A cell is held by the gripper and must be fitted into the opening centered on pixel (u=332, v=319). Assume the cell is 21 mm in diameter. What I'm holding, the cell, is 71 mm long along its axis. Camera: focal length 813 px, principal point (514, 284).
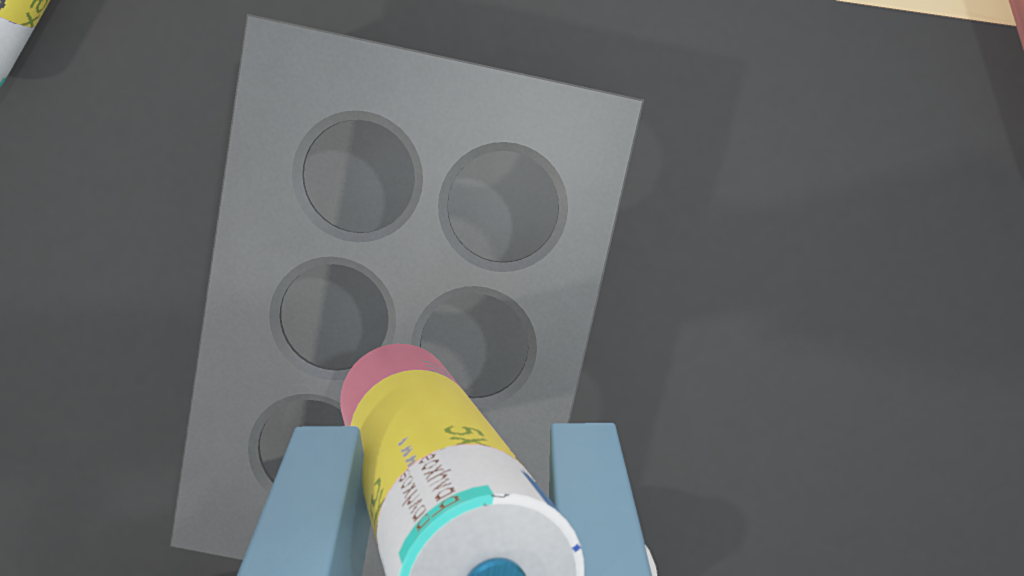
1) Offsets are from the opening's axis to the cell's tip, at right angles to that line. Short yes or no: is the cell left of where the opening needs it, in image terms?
No

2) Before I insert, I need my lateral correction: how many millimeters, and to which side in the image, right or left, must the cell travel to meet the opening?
13.8 mm, left

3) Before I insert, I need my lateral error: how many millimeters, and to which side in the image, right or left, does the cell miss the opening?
13.8 mm, right

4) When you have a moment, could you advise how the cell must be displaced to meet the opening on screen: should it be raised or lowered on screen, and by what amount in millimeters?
Raised, 12.8 mm

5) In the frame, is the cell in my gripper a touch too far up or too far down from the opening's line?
down

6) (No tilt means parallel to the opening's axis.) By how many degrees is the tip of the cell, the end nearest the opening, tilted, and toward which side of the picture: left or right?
17° to the left
